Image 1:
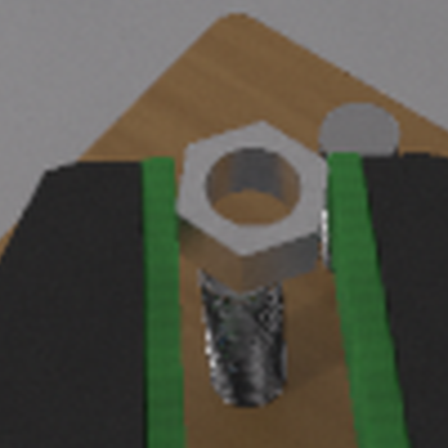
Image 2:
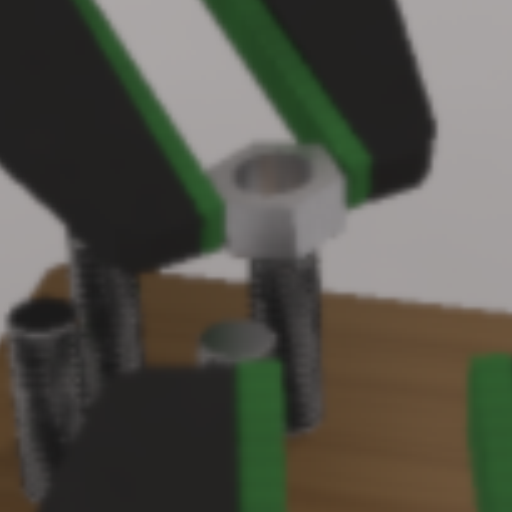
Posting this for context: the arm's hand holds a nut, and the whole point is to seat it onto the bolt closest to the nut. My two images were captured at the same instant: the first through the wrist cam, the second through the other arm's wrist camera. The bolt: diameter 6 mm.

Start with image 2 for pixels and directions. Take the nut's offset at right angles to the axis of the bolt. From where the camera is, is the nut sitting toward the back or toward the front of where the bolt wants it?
front
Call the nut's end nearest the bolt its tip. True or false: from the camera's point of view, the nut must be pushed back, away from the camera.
True
